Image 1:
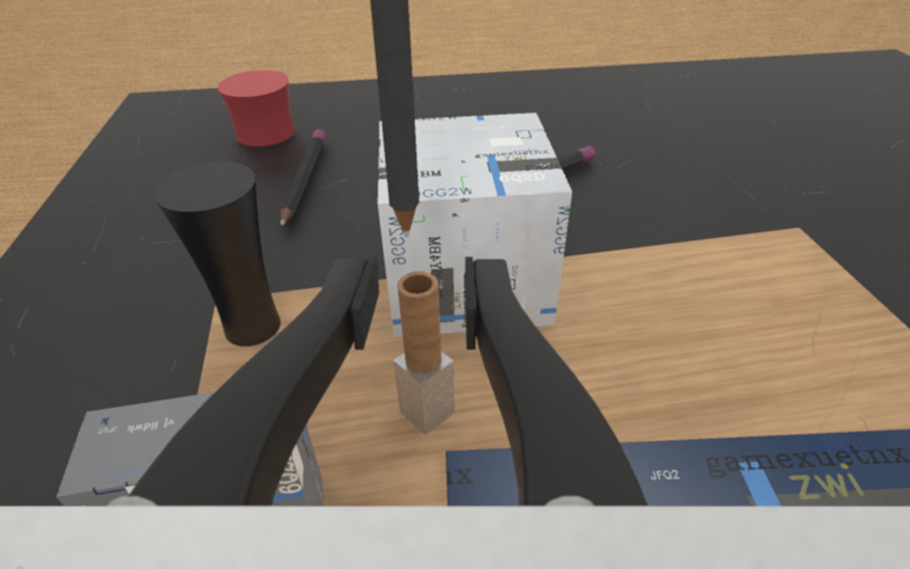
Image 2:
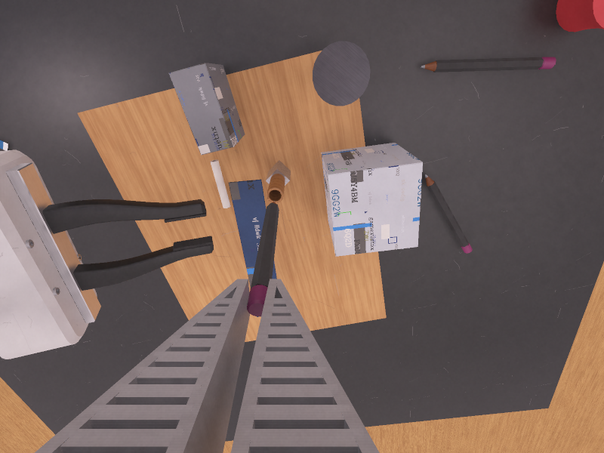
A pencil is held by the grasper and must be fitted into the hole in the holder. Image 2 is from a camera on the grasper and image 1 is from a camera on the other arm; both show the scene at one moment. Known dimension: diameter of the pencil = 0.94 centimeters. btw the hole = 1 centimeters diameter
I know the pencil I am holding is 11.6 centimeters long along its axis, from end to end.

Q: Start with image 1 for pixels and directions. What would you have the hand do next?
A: Shift the pencil 2 mm right and 1 mm towards the camera. Then guide it straight in.
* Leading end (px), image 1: [406, 236]
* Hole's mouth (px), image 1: [417, 283]
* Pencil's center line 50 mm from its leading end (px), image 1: [395, 82]
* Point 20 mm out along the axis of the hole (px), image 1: [414, 235]
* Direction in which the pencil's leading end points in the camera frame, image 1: [0.01, 0.77, 0.64]
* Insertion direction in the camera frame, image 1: [0.02, 0.76, 0.65]
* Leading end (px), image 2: [274, 201]
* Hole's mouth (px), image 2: [275, 195]
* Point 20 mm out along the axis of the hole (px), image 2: [273, 205]
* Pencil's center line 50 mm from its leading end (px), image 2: [269, 233]
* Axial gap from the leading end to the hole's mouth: 19 mm
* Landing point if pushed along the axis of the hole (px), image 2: [275, 192]
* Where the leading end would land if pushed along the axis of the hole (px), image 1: [410, 281]

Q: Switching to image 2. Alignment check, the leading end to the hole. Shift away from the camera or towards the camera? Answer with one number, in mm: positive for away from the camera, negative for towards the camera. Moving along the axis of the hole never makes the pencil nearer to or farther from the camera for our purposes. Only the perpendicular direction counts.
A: 3

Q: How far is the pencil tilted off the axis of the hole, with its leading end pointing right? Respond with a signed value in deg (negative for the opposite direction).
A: -1
